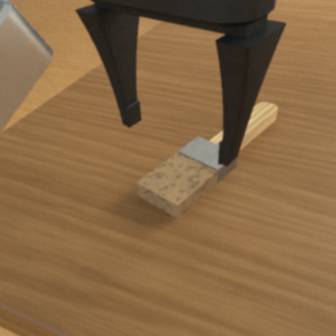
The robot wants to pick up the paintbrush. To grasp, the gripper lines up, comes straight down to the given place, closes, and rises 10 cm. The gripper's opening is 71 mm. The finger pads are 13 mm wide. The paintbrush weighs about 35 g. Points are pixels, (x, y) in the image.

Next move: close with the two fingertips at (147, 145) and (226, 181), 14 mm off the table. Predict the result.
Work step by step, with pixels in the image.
Way in: clear.
Between the pads: nothing. They close 2 mm short of it.
Answer: The fingers miss it, and close on air.
